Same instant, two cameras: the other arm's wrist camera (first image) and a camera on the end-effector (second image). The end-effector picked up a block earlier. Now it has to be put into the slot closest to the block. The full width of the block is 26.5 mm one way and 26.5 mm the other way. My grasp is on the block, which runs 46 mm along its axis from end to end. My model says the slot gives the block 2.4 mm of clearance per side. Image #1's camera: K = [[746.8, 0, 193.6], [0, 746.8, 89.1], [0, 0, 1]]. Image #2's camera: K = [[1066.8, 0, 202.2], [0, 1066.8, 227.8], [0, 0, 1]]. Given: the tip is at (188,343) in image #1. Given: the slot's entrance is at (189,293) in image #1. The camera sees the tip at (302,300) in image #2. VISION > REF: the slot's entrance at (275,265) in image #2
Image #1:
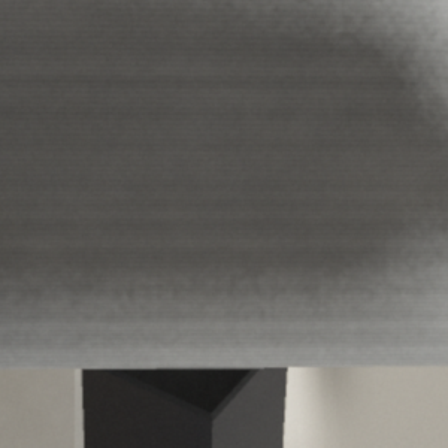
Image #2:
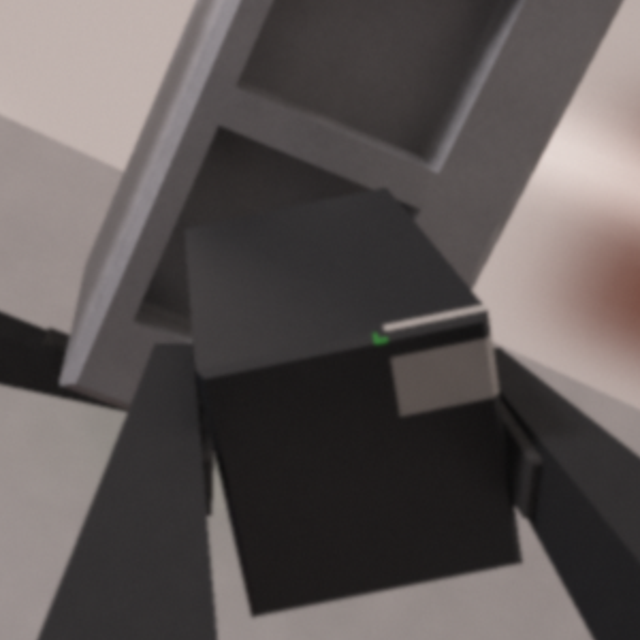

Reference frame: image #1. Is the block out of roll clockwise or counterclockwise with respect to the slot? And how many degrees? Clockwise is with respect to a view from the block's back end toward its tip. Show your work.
Across its tip, its midline runs from (131,320) to (251,369)
Matched to the slot, that would run from (116,344) to (259,343)
So it's rolled about 35° counterclockwise
Final answer: Counterclockwise, 35°
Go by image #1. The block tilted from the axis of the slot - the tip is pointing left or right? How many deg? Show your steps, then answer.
Tip at (188,343)
20 mm back along its center line: (187,438)
If it were straight, that would be at (187,438)
The difference has a component of 0.0 px left
At about 5.46 px/mm, that's 0.0 / 5.46 = 0.0 mm
Its back end leans asin(0.0 / 20) = 0° that way
Final answer: 0°
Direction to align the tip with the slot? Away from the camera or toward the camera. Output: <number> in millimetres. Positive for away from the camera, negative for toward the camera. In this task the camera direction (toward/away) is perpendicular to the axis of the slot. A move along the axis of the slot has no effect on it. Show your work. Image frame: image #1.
Image #1: tip at (188,343), slot at (189,293)
Image #2: tip at (302,300), slot at (275,265)
Let g be the gap along the axis, d the offset away from image #1's camera, and s the offset to the right in image #1
s ≈ 0.0 mm
In image #1 it looks 8.6 mm out along the axis: 0.85 g - 0.53 d = 8.6
In image #2 it looks 5.5 mm out along the axis: 0.33 g + 0.6 d - 0.73 s = 5.5
Solving: g = 11.8 mm, d = 2.7 mm
Final answer: -2.7
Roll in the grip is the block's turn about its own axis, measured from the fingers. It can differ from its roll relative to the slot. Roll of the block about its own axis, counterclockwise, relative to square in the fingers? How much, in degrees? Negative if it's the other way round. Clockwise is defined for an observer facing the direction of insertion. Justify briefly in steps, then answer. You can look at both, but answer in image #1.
Across its tip, its midline runs from (131,320) to (251,369)
Square in the fingers, that would run from (123,328) to (257,360)
So it's rolled about 13° counterclockwise
Final answer: 13
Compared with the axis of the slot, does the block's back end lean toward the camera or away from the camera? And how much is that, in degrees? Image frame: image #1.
0°
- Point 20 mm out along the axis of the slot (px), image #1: (187,393)
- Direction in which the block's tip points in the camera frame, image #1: [0.01, -0.96, -0.28]
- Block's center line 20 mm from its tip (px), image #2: (324,361)
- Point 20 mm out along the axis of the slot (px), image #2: (291,316)
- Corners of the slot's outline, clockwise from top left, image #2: (218,124), (420,209), (327,396), (132,321)
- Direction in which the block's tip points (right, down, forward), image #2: [-0.04, -0.28, 0.96]
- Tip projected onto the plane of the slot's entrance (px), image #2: (292,272)
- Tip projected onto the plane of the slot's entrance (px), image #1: (189,284)
